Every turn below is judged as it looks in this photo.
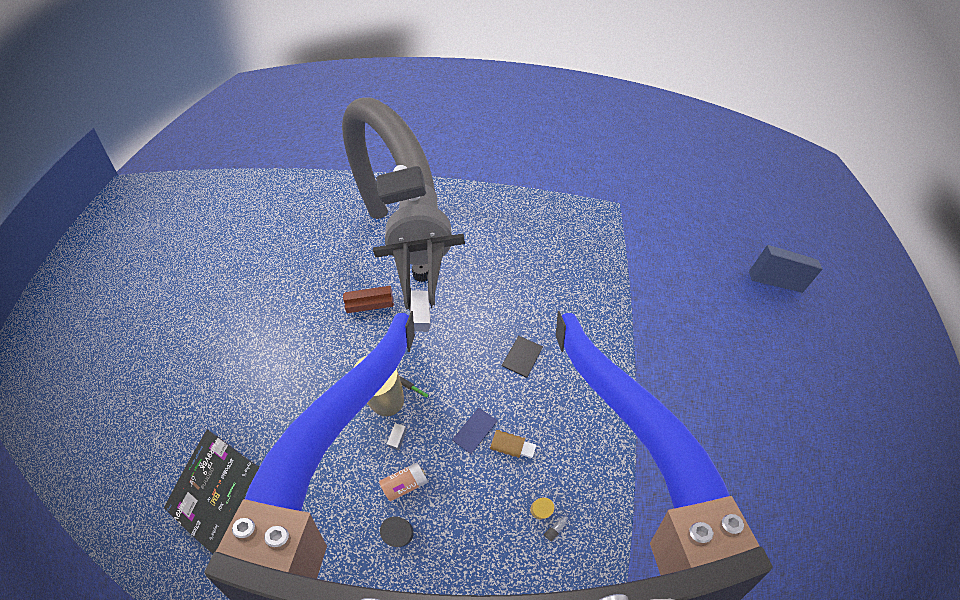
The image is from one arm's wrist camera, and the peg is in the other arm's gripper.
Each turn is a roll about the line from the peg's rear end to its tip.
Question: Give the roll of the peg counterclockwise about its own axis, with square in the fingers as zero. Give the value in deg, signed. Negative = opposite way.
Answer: -16
